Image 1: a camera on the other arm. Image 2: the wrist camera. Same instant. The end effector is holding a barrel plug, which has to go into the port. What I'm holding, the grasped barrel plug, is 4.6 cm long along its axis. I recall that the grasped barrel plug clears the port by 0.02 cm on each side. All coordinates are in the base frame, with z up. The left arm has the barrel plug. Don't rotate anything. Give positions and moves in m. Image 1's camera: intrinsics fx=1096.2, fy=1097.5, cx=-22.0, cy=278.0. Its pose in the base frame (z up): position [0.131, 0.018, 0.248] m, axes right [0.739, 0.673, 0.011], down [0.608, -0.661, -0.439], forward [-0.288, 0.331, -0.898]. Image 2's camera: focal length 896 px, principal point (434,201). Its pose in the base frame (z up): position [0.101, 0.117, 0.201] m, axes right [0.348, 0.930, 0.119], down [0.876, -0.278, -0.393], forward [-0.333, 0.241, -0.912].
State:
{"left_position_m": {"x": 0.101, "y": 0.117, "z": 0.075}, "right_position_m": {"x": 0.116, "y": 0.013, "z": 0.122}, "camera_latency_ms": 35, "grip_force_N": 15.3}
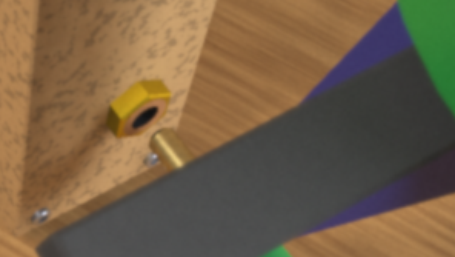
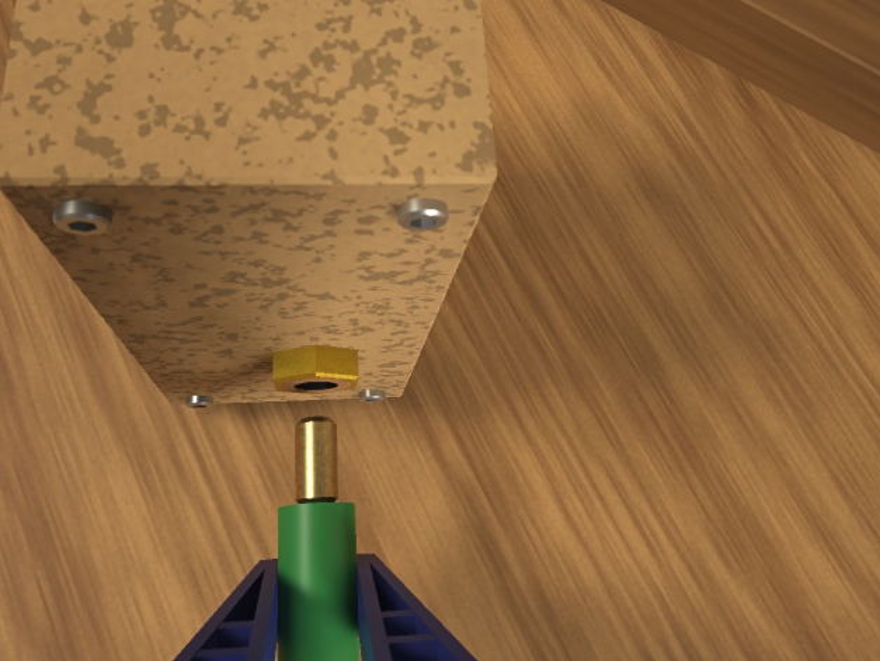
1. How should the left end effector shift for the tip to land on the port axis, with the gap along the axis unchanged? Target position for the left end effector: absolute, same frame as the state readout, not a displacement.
{"x": 0.101, "y": 0.117, "z": 0.075}
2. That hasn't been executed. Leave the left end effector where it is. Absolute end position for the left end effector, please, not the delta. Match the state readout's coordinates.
{"x": 0.101, "y": 0.117, "z": 0.075}
